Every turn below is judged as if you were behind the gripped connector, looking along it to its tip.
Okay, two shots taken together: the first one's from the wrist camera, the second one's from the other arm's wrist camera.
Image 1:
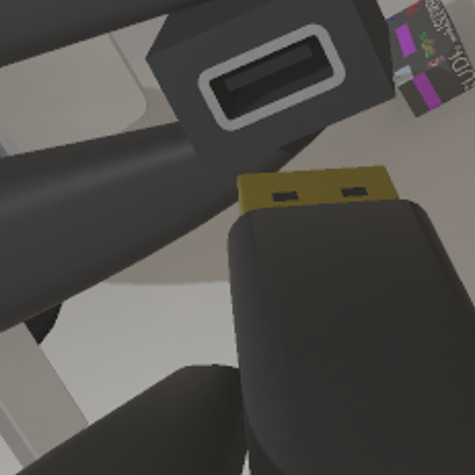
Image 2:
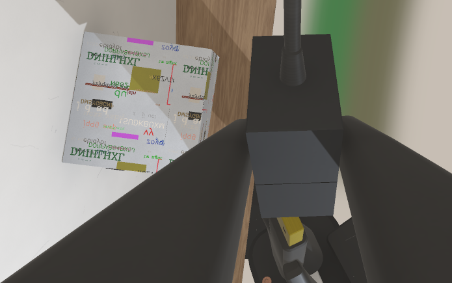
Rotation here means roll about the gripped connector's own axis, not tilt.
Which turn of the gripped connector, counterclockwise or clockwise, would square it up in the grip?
counterclockwise

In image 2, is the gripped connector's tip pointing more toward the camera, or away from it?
toward
